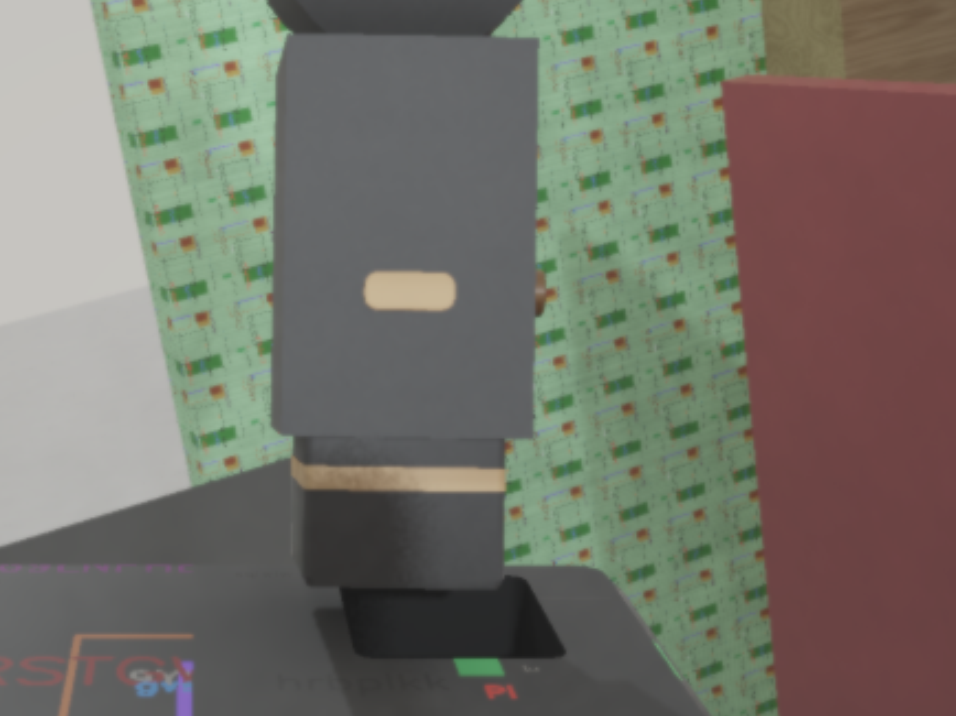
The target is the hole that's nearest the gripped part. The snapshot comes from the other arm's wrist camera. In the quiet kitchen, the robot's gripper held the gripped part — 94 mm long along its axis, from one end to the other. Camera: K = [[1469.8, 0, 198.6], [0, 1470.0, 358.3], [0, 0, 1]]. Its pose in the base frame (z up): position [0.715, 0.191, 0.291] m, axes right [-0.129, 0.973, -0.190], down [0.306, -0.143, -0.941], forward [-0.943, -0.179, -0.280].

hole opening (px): (445, 614)
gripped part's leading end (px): (391, 574)
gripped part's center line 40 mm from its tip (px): (397, 107)
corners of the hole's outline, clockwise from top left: (335, 575), (524, 575), (570, 658), (355, 658)
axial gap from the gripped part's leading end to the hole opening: 4.5 mm
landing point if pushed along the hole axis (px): (389, 623)
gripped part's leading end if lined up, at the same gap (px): (447, 566)

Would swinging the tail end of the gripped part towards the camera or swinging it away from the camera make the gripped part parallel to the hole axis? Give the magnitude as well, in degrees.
towards, 14°

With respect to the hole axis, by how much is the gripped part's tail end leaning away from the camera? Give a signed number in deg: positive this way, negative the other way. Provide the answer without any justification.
14

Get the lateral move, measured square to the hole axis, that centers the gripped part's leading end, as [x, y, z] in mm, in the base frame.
[-2.6, 4.8, -1.1]

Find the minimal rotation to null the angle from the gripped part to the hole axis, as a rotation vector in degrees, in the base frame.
[-1, 14, -3]

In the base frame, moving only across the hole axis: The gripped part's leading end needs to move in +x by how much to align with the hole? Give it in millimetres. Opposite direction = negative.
-2.6

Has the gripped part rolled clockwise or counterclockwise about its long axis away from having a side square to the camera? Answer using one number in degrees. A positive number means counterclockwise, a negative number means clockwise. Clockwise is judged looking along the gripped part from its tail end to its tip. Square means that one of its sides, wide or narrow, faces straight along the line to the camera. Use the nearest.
8

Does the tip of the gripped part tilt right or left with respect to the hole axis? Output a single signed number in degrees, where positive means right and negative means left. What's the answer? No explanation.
1

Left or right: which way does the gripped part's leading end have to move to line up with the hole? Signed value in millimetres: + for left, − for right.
-4.8

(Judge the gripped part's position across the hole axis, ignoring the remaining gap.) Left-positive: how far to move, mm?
-4.8 mm

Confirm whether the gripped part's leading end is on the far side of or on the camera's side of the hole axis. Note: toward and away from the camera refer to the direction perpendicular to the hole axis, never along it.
camera's side
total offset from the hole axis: 5.5 mm
